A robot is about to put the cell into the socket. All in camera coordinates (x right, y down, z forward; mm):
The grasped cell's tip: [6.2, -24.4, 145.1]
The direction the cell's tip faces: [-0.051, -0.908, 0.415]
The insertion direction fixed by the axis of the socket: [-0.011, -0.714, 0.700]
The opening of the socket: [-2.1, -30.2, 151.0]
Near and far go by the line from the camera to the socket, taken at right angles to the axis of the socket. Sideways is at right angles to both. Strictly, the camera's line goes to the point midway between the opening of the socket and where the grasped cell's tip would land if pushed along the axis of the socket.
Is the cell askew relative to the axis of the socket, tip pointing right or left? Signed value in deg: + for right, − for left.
-1.6
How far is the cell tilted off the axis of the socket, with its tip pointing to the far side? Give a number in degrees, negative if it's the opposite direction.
-20.0
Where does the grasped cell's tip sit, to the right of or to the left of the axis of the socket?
right
